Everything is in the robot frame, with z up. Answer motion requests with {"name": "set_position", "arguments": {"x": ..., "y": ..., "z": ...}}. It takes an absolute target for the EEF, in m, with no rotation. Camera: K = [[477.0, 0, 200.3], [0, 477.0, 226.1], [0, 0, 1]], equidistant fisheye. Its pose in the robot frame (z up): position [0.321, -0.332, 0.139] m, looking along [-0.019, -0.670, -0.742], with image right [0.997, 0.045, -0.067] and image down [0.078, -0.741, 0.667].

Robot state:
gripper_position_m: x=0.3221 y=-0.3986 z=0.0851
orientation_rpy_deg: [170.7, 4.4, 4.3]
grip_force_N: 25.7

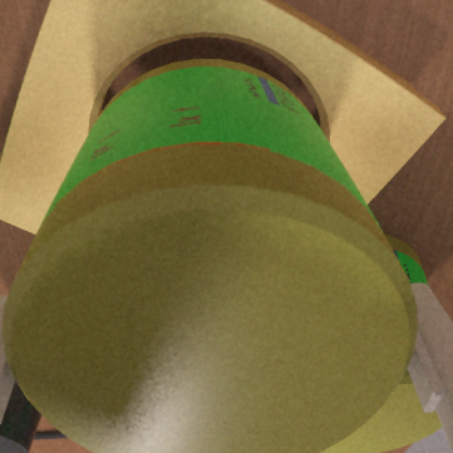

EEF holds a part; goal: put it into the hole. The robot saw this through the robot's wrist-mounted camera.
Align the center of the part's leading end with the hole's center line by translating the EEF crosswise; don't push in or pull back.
{"name": "set_position", "arguments": {"x": 0.3221, "y": -0.3985, "z": 0.0851}}
